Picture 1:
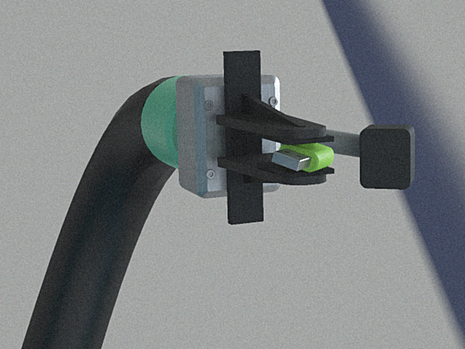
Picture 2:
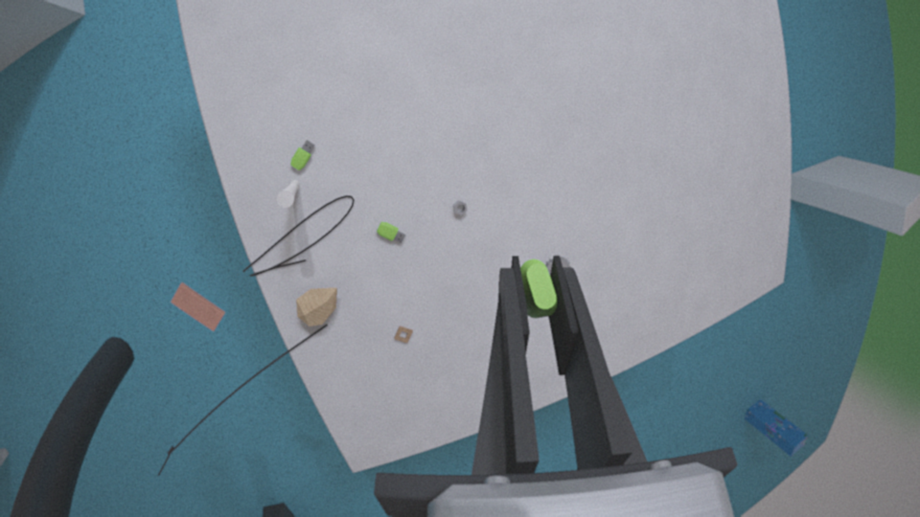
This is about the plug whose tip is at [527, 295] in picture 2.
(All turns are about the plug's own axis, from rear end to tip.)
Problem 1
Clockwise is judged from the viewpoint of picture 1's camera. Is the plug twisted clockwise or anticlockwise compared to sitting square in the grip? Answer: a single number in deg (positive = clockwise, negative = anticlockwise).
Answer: 16
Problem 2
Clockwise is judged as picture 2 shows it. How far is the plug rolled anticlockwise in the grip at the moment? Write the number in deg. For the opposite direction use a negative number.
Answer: 16
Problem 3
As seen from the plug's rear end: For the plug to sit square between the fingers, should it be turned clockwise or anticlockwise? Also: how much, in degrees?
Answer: clockwise, 16°
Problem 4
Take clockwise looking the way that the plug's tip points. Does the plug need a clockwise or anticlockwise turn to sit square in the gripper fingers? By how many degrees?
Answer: clockwise, 16°
